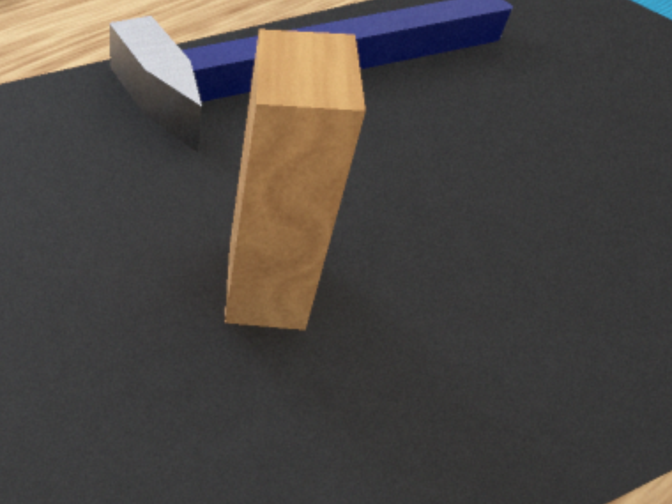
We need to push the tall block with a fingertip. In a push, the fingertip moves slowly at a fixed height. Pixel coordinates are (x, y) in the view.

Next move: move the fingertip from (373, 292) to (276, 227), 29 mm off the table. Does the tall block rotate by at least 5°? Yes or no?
Yes
